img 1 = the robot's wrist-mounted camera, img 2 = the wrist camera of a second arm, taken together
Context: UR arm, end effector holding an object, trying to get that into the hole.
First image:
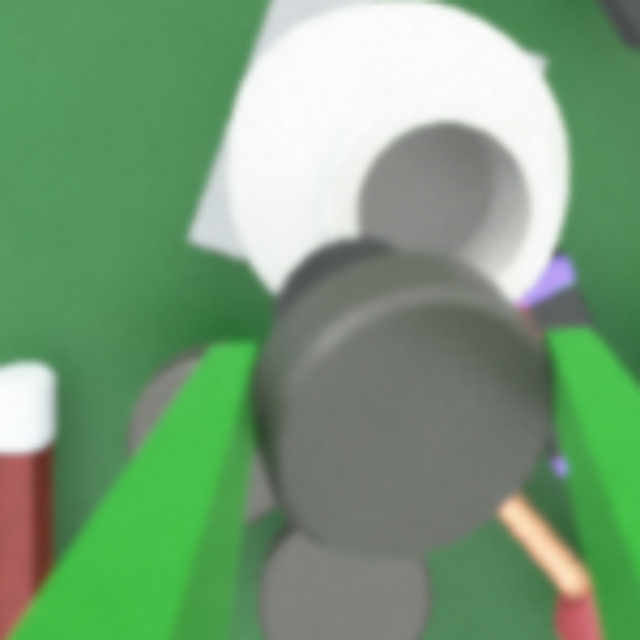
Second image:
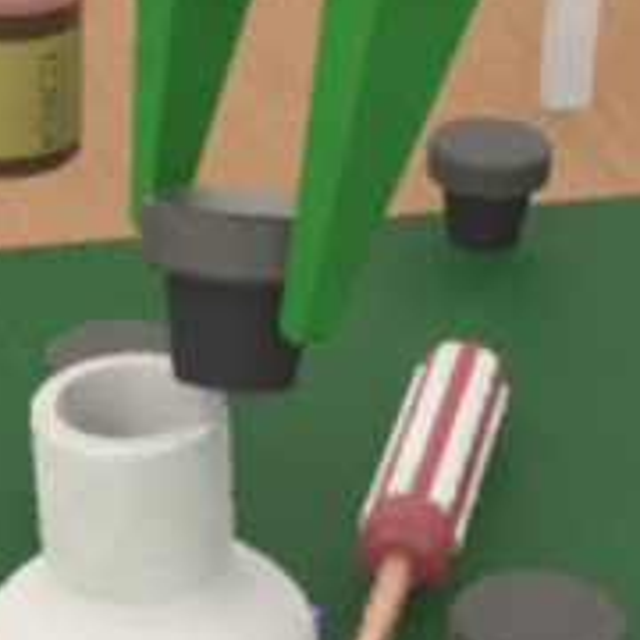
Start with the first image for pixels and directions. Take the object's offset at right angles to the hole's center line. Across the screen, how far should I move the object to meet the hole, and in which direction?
10.9 mm to the right
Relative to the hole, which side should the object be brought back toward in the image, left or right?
Right
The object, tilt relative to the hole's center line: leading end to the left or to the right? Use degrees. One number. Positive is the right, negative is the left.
-11
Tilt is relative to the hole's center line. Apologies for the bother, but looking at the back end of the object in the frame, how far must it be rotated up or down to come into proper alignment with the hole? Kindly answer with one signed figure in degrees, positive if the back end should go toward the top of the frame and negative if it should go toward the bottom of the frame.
+16°
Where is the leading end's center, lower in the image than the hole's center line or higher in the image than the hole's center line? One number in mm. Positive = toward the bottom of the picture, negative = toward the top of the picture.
9.1
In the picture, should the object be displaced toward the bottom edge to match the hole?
No
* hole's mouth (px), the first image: (445,209)
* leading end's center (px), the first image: (348,306)
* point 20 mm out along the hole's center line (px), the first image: (479,238)
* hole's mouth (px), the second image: (129,400)
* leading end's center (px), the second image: (233,380)
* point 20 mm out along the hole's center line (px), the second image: (120,264)
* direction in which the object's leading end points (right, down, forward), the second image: [-0.07, 0.99, 0.11]
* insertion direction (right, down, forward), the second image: [0.05, 0.91, 0.41]
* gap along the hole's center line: 4.4 mm
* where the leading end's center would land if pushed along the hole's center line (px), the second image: (234,410)
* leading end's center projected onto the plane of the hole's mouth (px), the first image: (344,297)
